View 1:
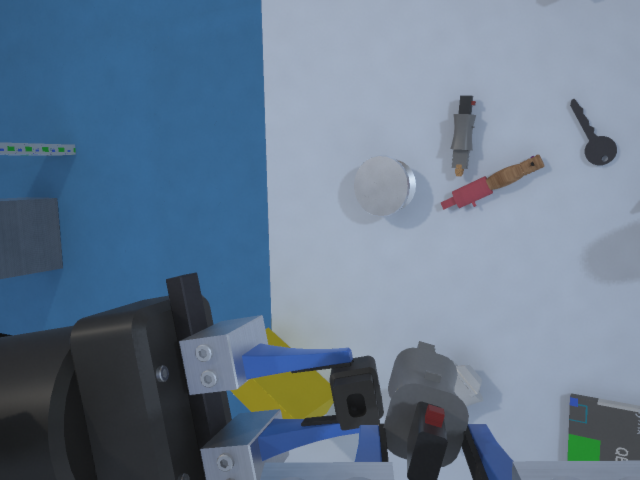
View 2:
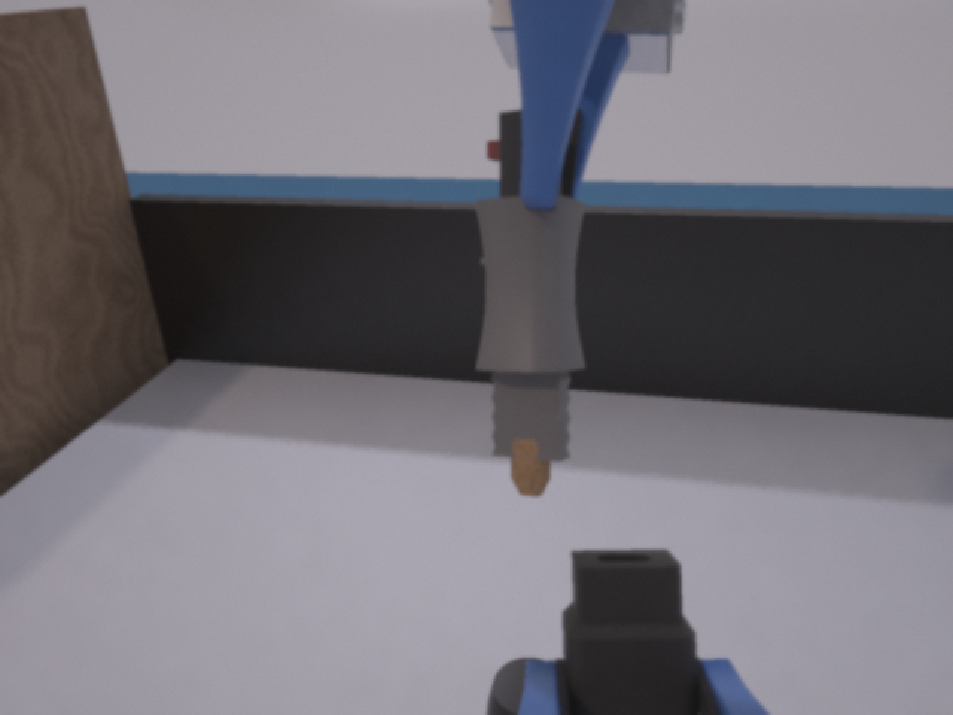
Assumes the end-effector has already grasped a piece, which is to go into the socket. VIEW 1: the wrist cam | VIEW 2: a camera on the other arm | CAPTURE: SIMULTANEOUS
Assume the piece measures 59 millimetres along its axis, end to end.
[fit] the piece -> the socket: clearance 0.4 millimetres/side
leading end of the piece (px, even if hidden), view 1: (420,357)
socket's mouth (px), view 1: (356,405)
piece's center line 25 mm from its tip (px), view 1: (422,389)
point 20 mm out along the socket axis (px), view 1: (356,432)
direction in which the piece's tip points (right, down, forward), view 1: [0.15, -0.07, 0.99]
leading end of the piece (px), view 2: (531,494)
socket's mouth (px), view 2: (623,557)
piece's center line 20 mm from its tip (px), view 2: (530,367)
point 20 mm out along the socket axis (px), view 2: (618,404)
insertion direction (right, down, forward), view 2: [0.02, 1.00, -0.05]
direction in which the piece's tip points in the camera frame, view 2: [0.01, 1.00, 0.06]
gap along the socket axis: 6 mm
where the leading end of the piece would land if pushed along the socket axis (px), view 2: (532,533)
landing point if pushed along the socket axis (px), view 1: (418,352)

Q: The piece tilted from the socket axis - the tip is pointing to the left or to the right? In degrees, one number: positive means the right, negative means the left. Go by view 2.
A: -2

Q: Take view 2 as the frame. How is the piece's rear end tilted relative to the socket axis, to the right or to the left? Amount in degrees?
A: 2 degrees right

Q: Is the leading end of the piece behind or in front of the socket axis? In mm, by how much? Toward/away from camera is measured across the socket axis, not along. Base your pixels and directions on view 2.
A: 20 mm behind

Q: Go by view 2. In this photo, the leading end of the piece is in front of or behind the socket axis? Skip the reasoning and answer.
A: behind

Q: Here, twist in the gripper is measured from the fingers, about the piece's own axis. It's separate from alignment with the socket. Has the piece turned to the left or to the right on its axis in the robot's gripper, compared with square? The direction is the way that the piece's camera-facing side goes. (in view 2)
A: left

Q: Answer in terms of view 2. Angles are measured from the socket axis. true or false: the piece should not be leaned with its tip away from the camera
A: true

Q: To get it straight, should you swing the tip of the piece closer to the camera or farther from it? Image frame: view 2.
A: closer

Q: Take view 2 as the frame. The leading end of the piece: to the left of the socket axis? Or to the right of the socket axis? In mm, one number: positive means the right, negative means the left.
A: -13

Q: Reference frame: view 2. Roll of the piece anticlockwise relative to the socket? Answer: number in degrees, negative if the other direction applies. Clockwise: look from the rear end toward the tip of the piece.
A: -25

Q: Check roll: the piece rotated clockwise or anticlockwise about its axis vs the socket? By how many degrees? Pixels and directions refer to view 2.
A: 25 degrees clockwise
